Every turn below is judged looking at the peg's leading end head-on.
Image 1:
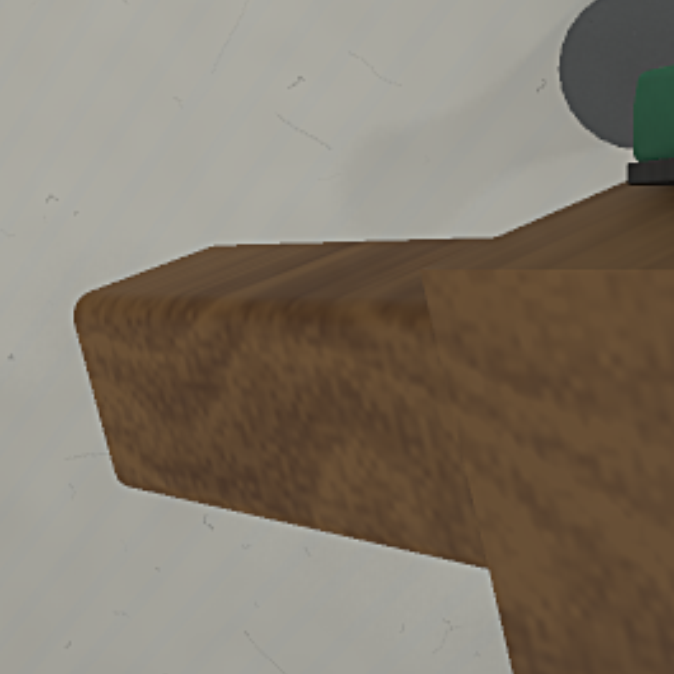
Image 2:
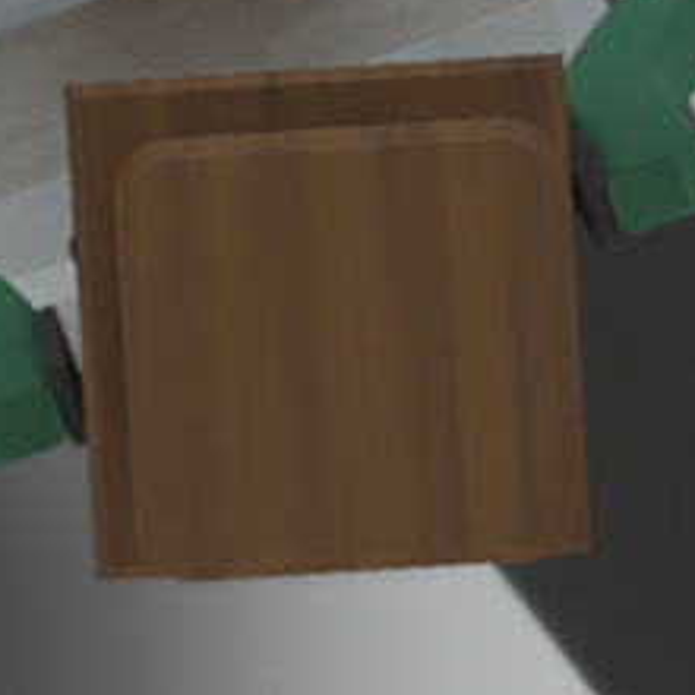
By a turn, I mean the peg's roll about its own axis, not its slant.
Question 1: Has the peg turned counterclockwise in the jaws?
No
